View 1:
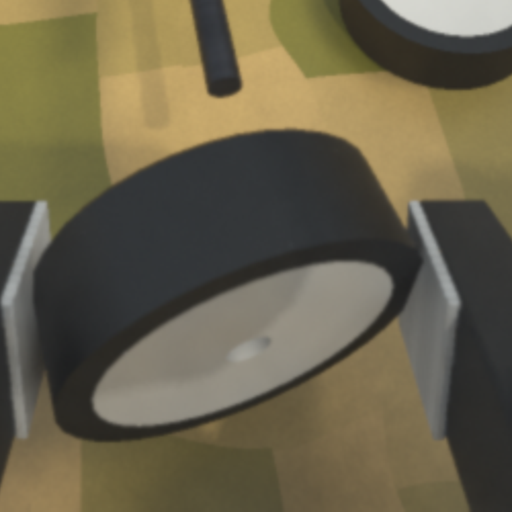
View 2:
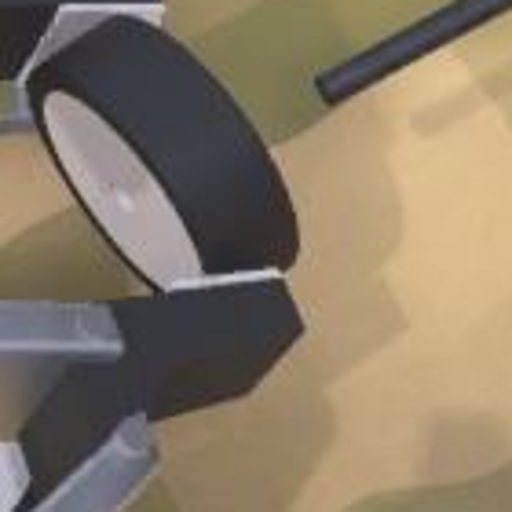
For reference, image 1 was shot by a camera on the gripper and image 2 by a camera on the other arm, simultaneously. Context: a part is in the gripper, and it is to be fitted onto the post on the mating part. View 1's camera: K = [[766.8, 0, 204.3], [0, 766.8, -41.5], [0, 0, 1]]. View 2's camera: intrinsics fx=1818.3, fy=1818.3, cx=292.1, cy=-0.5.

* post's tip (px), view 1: [224, 87]
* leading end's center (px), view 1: [207, 236]
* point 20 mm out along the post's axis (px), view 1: [254, 229]
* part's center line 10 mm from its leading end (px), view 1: [235, 312]
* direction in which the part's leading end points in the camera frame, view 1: [-0.33, -0.65, 0.68]
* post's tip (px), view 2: [323, 92]
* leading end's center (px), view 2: [200, 140]
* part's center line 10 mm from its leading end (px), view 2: [146, 180]
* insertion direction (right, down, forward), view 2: [0.85, -0.45, 0.27]
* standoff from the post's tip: 17 mm
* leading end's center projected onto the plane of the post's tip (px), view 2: [303, 84]
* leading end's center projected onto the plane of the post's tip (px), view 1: [187, 115]
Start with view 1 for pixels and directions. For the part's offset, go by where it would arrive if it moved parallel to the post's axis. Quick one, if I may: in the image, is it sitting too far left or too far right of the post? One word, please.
left
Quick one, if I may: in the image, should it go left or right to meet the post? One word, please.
right
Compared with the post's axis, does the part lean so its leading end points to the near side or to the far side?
far side
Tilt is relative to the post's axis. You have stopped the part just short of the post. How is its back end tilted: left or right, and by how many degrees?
Right, 10°
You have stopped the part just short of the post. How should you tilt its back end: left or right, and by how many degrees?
Left, 10°
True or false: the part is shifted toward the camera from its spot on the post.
False
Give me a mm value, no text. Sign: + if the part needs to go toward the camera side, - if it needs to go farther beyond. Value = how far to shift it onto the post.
5
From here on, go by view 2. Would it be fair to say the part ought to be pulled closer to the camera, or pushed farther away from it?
pulled
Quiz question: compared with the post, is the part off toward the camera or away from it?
Away from it
